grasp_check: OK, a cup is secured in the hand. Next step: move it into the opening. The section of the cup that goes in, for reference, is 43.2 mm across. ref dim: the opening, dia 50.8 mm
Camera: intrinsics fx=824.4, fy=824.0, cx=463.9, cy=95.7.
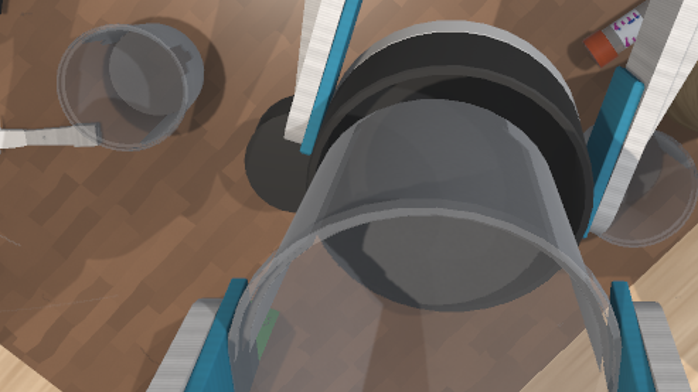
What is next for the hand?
It's lined up and straight, so push it straight in.
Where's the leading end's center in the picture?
[435, 208]
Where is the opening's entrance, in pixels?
[449, 198]
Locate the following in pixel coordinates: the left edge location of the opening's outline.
[314, 189]
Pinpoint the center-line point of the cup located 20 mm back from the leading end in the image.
[431, 279]
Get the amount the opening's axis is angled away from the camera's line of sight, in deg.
32
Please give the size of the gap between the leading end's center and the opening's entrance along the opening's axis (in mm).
8
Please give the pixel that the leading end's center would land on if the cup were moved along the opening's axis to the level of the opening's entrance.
[436, 186]
